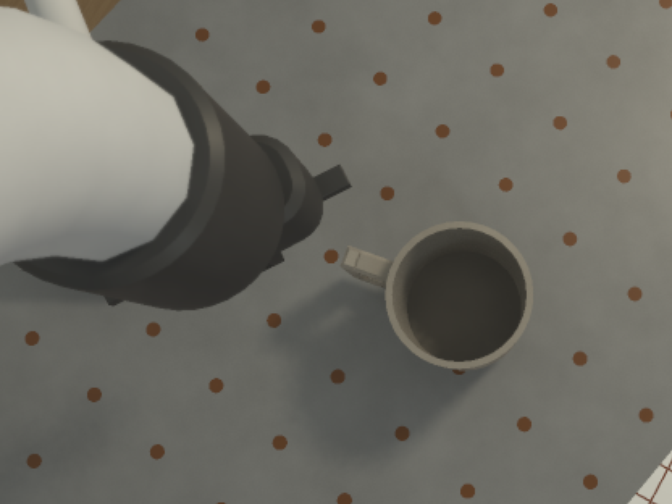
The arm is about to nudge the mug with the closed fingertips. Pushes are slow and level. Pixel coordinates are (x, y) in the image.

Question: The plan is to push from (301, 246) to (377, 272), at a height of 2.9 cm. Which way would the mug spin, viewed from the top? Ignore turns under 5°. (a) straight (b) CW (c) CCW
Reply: a

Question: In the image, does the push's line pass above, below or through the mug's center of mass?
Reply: Through it
